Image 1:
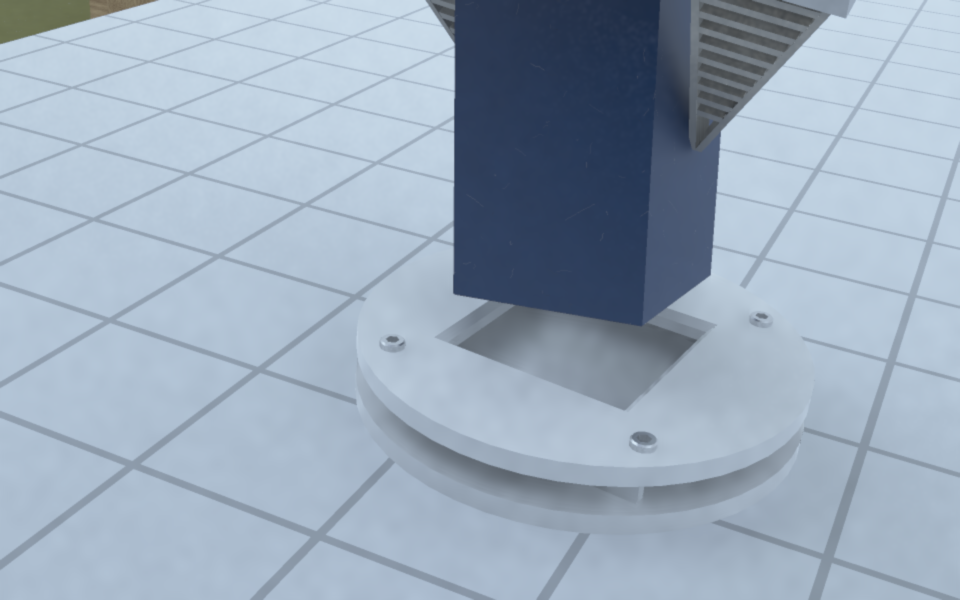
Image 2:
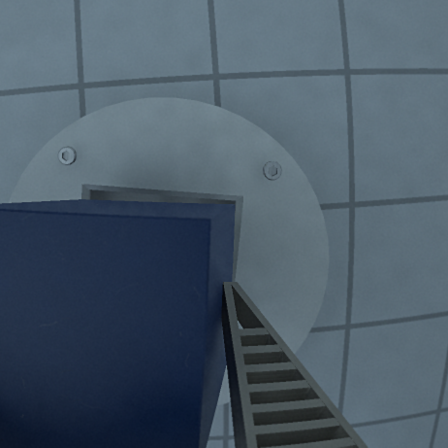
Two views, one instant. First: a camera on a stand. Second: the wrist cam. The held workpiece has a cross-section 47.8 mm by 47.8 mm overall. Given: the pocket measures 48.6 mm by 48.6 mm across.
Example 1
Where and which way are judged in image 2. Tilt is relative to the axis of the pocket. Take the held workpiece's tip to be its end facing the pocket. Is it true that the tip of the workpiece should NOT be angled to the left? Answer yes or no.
no
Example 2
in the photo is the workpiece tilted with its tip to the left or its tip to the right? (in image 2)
right
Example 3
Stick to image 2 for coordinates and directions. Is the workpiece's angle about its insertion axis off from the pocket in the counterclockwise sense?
Yes.
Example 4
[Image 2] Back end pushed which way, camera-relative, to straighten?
Away from the camera.
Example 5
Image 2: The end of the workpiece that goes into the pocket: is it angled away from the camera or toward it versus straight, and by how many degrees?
Away from the camera, 6°
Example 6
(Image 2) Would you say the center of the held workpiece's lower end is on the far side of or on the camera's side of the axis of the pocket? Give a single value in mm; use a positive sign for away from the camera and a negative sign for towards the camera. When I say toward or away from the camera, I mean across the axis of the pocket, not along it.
-0.2
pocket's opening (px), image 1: (579, 330)
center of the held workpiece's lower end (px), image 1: (586, 285)
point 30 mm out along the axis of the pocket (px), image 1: (593, 221)
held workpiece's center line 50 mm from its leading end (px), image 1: (594, 79)
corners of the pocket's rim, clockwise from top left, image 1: (445, 336), (543, 270), (707, 325), (623, 405)
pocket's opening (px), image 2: (156, 268)
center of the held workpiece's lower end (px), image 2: (153, 279)
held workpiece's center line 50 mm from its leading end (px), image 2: (103, 320)
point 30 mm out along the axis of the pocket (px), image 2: (149, 300)
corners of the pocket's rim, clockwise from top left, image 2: (87, 190), (237, 201), (221, 340), (82, 327)
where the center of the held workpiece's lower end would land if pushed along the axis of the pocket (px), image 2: (156, 267)
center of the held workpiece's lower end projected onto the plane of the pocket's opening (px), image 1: (580, 330)
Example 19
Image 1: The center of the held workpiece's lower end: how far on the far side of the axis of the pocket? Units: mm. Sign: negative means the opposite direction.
0.2
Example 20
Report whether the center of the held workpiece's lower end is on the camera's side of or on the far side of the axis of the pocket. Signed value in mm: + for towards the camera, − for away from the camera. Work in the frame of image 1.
-0.2
